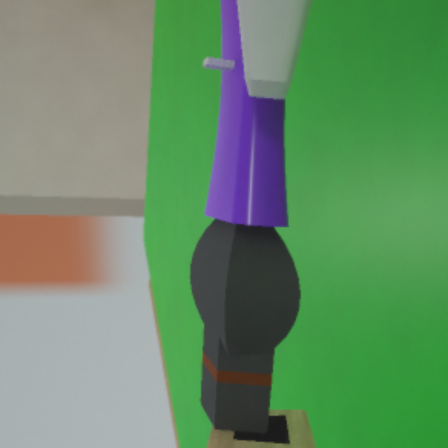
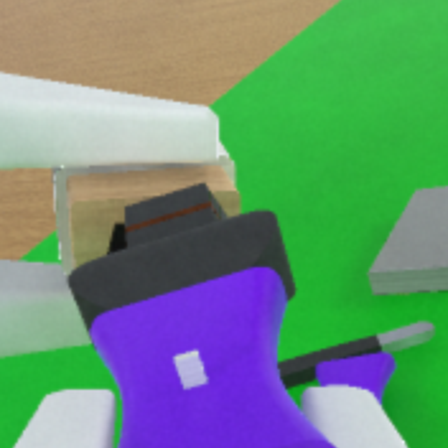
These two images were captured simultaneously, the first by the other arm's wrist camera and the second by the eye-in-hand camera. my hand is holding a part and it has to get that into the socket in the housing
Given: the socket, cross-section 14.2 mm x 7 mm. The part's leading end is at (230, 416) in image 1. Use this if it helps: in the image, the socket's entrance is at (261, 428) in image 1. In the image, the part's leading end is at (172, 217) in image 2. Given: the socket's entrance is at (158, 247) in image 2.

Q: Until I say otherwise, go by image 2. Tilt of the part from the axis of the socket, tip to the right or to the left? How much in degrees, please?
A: right, 5°
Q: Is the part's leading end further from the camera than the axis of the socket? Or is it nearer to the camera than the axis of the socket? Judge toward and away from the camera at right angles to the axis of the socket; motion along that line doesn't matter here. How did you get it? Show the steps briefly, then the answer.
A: Image 2: tip at (172, 217), socket at (158, 247)
Image 1: tip at (230, 416), socket at (261, 428)
Let g be the gap along the axis, d the offset away from image 2's camera, and s the offset to the right in image 2
s ≈ 2.9 mm
In image 2 it looks -2.8 mm out along the axis: 0.37 g + 0.93 d - 0.03 s = -2.8
In image 1 it looks 1.5 mm out along the axis: 0.96 g + 0.08 d + 0.26 s = 1.5
Solving: g = 1.1 mm, d = -3.3 mm
=> nearer
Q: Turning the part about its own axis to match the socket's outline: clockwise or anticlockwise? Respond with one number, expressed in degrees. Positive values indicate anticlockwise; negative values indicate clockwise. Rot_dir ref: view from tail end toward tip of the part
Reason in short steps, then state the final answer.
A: Across its tip, its midline runs from (122, 232) to (222, 201)
Matched to the socket, that would run from (120, 219) to (224, 214)
So it's rolled about 16° anticlockwise
=> -16
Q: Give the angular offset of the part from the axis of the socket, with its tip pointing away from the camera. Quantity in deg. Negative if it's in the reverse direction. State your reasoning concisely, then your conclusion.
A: Tip at (172, 217)
30 mm back along its center line: (193, 345)
If it were straight, that would be at (216, 321)
The difference has a component of 15.1 px further from the camera
At about 9.55 px/mm, that's 15.1 / 9.55 = 1.6 mm
Its tail end leans asin(1.6 / 30) = 3° that way, so its tip points nearer to the camera
=> -3
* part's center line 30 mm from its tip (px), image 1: (246, 170)
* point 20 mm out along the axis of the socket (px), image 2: (182, 314)
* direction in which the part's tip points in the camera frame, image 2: [-0.09, -0.53, 0.84]
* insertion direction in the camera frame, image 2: [-0.16, -0.46, 0.87]
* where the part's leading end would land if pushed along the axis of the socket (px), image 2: (170, 214)
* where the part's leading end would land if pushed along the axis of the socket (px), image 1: (230, 425)
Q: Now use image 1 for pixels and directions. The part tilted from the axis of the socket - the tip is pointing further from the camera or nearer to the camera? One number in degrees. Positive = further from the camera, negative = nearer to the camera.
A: 4
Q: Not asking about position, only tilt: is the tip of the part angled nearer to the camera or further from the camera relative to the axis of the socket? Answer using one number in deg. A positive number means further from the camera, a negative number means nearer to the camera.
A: 4
